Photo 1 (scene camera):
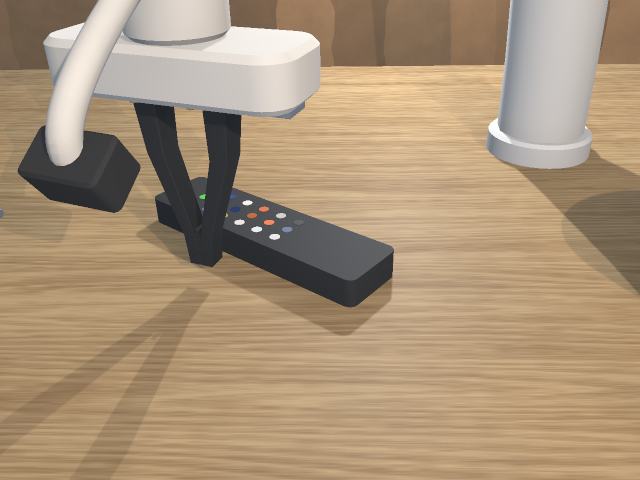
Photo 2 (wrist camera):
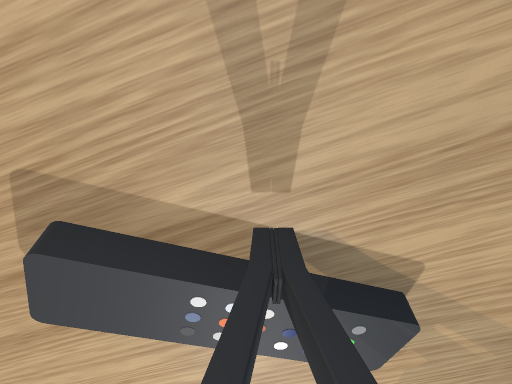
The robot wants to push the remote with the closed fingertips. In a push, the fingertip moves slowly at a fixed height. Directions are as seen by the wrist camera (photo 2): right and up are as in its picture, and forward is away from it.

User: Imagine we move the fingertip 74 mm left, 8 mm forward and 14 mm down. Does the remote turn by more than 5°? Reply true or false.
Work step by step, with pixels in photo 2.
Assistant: The push goes from [272, 239] to [96, 270].
In photo 2, it goes mostly left.
The center of mass is at [235, 306]. Projected to the push's height, it's at [234, 315].
The push's line passes above the center of mass.
Pushing left, above the center of mass, turns it counterclockwise.
Answer: true

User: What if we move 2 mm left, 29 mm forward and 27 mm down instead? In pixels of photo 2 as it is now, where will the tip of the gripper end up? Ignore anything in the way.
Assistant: [265, 285]

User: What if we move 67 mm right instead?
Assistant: [441, 239]

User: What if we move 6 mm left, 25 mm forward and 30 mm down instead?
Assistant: [257, 295]

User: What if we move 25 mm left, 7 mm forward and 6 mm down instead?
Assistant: [212, 252]

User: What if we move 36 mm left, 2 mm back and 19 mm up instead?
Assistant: [181, 193]
